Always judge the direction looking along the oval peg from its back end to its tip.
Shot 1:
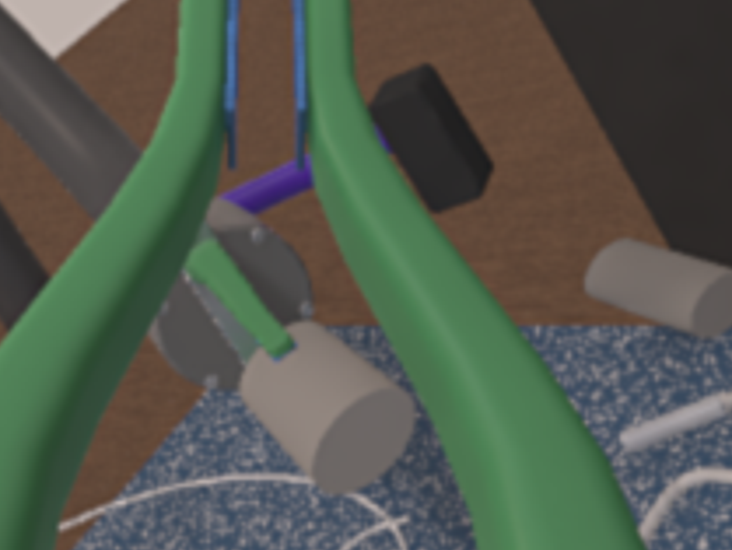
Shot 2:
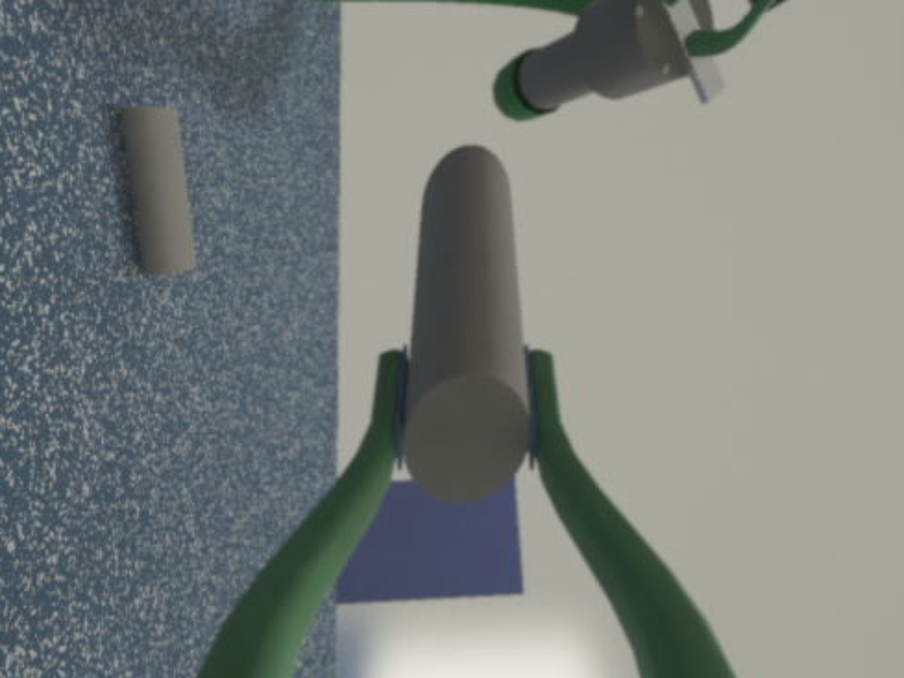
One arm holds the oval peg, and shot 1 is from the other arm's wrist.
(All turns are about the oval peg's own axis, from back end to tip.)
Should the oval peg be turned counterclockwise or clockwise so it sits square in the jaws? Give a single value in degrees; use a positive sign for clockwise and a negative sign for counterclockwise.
-6
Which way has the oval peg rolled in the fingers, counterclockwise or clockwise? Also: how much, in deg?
clockwise, 6°
